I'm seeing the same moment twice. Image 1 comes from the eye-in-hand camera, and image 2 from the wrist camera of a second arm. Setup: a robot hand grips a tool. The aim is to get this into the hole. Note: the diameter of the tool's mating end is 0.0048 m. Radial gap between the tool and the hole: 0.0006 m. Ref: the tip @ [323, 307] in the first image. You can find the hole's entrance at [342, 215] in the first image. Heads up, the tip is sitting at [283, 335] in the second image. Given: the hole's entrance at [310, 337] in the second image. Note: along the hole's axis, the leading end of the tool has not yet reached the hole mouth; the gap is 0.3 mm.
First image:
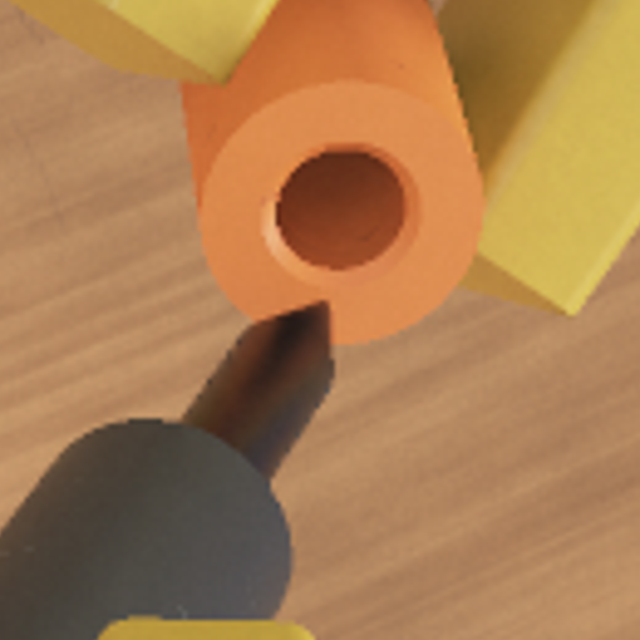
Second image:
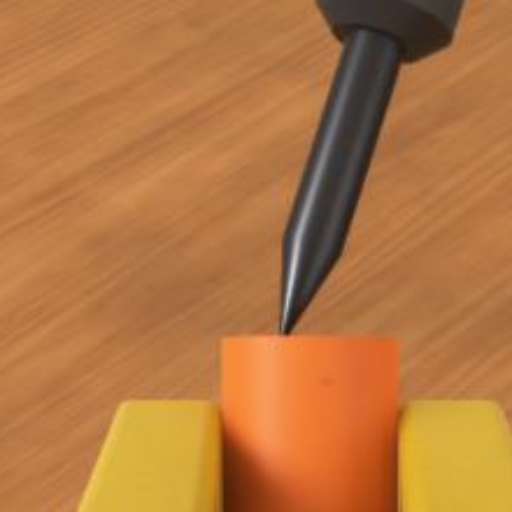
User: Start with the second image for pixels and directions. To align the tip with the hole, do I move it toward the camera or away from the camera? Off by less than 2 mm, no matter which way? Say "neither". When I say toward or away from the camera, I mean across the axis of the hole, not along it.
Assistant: Toward
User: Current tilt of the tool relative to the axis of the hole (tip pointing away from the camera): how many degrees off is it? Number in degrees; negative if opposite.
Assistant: -10
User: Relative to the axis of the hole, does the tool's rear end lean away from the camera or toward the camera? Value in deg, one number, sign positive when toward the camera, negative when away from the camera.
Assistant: -10
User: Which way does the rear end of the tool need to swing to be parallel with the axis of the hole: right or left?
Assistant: Left
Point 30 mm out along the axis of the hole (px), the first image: [407, 524]
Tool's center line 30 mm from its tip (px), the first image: [133, 583]
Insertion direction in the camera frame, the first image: [-0.01, -0.54, 0.84]
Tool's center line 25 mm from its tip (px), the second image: [379, 33]
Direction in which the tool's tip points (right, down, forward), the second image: [-0.30, 0.95, -0.11]
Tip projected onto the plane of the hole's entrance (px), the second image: [283, 338]
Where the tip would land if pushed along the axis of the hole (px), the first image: [322, 305]
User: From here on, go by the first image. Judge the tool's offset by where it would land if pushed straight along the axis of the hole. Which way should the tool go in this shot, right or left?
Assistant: It should go right.
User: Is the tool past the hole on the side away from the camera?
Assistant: Yes
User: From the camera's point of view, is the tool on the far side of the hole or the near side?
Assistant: The far side
